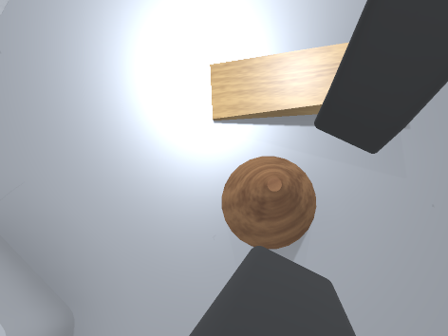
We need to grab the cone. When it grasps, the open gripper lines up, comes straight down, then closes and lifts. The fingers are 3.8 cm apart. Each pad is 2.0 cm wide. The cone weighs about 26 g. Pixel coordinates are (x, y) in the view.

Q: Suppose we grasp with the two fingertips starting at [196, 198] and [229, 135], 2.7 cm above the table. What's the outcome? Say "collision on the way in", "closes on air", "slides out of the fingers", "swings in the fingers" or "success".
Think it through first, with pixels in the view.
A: Way in: clear.
Between the pads: nothing. They close 0.9 cm to the side of it.
Answer: closes on air
